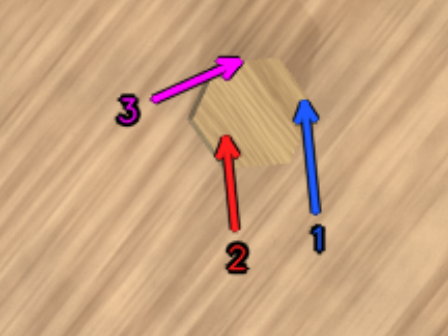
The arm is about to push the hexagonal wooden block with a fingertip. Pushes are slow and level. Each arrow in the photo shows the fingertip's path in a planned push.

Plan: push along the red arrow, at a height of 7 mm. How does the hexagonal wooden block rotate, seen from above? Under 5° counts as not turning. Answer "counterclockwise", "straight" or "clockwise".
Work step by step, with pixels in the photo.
The push goes from (235, 228) to (225, 139).
In the photo, it goes mostly up.
The center of mass is at (249, 113).
The push's line passes left of the center of mass.
Pushing up, left of the center of mass, turns it clockwise.
Answer: clockwise
